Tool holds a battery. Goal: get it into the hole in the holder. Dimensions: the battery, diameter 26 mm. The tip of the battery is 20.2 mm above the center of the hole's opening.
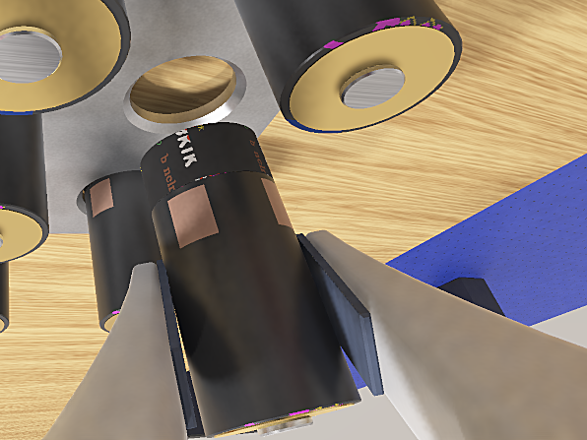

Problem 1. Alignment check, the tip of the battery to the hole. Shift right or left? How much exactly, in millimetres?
0.6 mm right
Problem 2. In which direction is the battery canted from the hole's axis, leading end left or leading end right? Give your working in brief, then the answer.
Leading end at [197, 153]
50 mm back along its center line: [283, 421]
If it were straight, that would be at [273, 421]
The difference has a component of 10.1 px right
At about 6.27 px/mm, that's 10.1 / 6.27 = 1.6 mm
Its tail end leans asin(1.6 / 50) = 2° that way, so its leading end points left
Final answer: left
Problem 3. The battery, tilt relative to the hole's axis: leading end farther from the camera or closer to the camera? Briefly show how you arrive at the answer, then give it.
If it were straight, the battery would be seen about 60° from end-on
It's seen about 65° from end-on
Its tail end leans 65 - 60 = 5° farther from the camera, so its leading end points closer to the camera
Final answer: closer
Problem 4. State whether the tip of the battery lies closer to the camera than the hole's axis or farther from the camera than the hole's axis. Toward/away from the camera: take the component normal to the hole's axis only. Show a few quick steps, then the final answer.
Leading end at [197, 153], hole at [184, 98]
Gap along the axis ≈ 20.2 mm
Pushed straight in, it lands at [177, 82]
Its miss has a component of 17.2 px closer to the camera
Scale that way ≈ 2.42 px/mm
Offset = 17.2 / 2.42 = 7.1 mm
Final answer: closer
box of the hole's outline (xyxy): [131, 61, 238, 129]
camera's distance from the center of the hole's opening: 14.1 cm
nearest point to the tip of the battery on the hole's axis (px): [204, 167]
